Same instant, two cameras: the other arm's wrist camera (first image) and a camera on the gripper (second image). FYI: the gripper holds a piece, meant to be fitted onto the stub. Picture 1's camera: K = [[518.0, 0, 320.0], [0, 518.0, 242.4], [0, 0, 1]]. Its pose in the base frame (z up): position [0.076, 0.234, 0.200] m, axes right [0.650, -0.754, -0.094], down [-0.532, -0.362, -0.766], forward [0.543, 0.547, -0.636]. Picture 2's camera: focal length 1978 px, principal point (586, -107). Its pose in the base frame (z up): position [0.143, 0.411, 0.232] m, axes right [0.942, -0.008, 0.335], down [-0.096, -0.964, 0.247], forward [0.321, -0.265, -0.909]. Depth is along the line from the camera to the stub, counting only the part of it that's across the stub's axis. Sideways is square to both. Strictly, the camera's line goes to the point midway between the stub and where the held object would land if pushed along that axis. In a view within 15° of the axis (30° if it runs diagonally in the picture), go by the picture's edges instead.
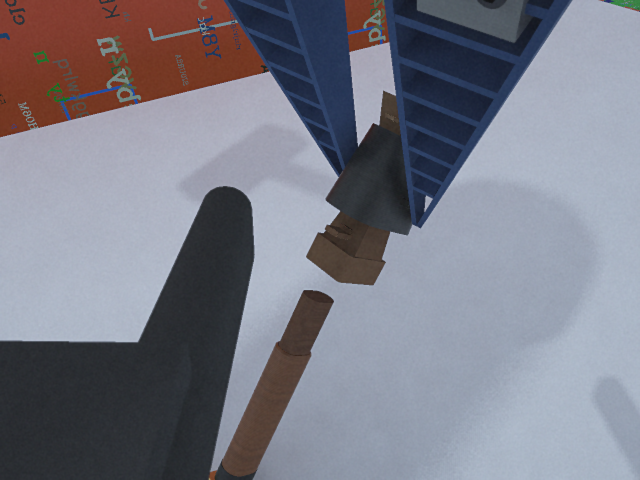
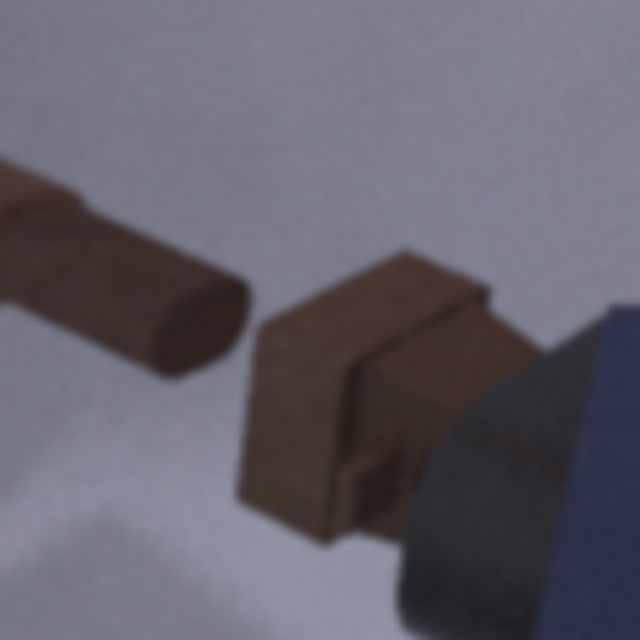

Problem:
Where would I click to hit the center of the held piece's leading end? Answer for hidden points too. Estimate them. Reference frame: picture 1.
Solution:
(340, 271)
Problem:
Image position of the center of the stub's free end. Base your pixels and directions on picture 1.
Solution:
(318, 296)
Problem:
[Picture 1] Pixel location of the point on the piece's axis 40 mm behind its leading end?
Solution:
(393, 167)
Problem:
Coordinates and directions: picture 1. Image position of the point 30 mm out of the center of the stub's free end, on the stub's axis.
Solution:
(354, 219)
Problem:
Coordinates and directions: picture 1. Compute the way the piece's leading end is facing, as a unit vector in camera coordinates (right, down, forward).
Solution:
[-0.44, 0.87, 0.22]
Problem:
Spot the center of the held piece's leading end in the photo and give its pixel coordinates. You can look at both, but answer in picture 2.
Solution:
(322, 370)
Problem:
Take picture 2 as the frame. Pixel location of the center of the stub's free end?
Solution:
(204, 327)
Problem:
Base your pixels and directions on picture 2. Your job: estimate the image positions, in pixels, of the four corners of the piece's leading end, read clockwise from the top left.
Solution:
(252, 322), (407, 243), (384, 411), (230, 507)
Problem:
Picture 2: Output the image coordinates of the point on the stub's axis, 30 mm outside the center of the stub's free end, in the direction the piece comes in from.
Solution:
(476, 455)
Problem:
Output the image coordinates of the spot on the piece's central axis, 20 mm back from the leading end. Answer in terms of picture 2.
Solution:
(511, 459)
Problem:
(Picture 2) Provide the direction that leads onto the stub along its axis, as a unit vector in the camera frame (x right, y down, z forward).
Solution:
[-0.84, -0.24, 0.49]
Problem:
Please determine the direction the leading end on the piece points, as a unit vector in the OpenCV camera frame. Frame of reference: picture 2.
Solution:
[-0.85, -0.26, 0.46]
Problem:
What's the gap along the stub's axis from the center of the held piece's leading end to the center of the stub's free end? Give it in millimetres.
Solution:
11 mm
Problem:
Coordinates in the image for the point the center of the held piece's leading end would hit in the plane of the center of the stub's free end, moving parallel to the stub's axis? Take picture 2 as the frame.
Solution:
(230, 327)
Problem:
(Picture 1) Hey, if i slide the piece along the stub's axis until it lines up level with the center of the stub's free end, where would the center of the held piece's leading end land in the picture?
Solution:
(327, 298)
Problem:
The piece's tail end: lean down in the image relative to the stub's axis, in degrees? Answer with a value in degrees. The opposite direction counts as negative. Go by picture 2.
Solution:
0.3
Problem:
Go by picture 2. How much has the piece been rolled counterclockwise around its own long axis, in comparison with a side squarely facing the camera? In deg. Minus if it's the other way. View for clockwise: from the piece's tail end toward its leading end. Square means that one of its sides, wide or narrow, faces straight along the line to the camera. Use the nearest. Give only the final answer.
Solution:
34.4
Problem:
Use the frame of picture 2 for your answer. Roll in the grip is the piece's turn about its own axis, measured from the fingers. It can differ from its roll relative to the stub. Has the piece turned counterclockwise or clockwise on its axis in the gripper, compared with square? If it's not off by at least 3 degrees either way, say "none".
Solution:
Clockwise
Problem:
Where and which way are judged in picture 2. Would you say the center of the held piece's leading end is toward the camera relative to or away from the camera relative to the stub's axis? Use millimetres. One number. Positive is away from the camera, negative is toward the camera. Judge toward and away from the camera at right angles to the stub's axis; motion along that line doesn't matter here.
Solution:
4
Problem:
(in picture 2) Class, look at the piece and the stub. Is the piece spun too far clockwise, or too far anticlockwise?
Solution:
anticlockwise
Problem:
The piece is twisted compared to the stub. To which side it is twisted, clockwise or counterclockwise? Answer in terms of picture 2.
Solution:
Counterclockwise
